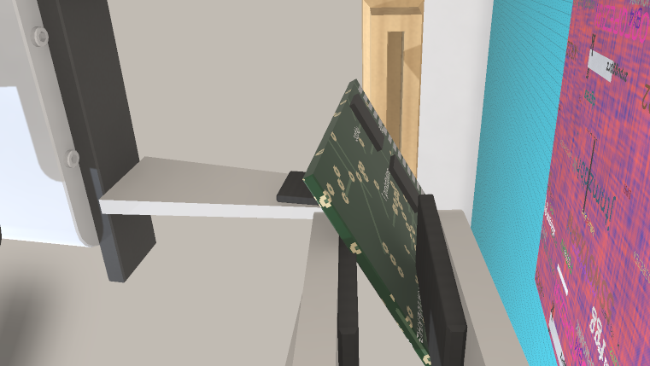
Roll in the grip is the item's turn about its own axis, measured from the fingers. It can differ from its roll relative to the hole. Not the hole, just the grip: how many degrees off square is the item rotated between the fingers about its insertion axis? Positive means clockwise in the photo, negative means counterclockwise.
-30°

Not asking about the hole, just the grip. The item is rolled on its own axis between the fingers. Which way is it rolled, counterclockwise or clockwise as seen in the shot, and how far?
Counterclockwise, 30°

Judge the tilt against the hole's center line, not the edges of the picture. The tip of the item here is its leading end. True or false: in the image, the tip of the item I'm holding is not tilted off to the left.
True

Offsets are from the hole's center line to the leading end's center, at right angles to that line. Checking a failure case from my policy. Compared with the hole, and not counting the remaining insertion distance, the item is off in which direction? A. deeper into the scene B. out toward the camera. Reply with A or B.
A

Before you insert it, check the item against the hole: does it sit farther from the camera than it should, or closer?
Farther

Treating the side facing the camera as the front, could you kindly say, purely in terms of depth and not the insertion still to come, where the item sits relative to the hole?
Behind it

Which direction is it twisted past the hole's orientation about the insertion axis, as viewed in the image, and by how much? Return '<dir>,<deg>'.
counterclockwise,30

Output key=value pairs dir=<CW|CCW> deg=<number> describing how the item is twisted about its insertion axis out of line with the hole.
dir=CCW deg=30

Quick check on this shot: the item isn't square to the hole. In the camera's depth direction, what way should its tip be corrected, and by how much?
Toward the camera, 8°
